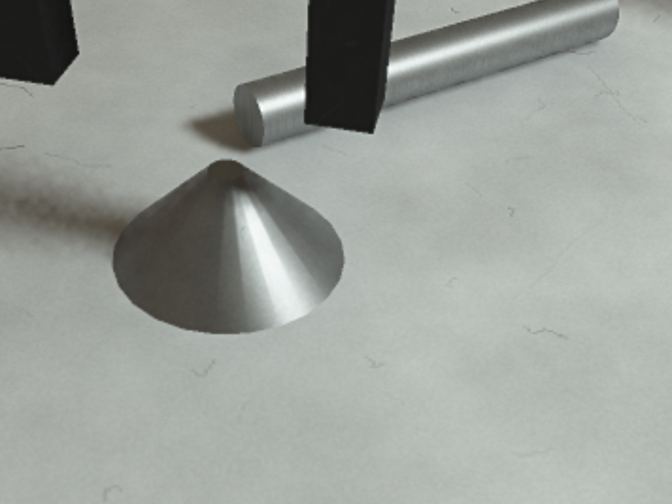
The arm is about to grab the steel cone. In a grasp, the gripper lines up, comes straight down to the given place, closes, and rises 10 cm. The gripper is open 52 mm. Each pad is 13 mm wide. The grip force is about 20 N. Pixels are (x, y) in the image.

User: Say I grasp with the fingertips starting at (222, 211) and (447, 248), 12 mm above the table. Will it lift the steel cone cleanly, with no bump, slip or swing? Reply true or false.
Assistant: false
